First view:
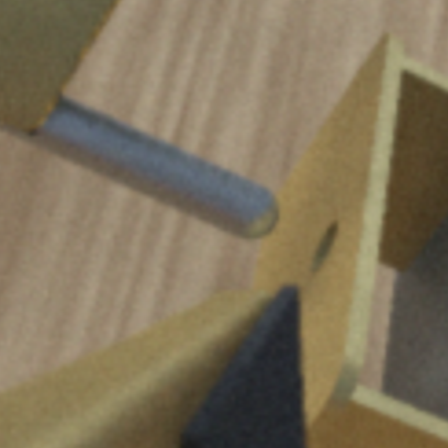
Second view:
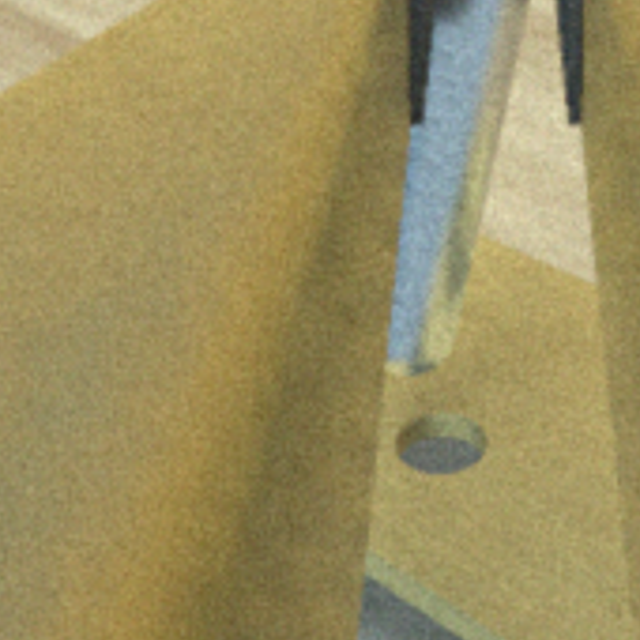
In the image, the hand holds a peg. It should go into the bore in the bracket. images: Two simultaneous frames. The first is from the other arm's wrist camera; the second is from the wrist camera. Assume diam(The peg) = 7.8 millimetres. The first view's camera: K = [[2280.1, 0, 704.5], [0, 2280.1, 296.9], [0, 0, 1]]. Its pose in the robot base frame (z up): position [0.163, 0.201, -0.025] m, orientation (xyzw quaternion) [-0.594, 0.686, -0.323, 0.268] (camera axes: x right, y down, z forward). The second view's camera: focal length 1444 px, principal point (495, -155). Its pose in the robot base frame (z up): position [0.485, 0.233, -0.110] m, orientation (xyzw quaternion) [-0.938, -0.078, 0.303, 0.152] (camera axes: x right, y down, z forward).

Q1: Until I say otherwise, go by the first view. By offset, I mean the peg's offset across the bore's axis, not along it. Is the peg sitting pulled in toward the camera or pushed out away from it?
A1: Pulled in toward the camera, 3 mm.

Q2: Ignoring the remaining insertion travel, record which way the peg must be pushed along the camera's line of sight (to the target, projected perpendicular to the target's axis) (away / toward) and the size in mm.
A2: Away, 3 mm

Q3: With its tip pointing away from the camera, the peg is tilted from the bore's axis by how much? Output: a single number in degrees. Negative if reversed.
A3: -12

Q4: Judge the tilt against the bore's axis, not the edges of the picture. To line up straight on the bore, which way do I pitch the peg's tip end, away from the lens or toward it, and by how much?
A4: Away from the lens, 12°
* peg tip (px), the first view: (276, 223)
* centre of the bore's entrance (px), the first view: (324, 247)
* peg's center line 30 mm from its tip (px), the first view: (65, 127)
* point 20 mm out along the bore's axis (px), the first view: (188, 186)
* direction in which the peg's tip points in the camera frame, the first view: [0.89, 0.41, 0.17]
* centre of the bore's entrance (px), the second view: (440, 442)
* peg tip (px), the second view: (402, 365)
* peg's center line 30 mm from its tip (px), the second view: (469, 50)
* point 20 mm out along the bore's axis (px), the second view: (438, 239)
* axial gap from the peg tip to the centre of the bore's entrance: 8 mm
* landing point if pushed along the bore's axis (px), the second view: (403, 443)
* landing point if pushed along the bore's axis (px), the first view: (330, 247)

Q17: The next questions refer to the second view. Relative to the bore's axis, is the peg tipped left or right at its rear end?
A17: right
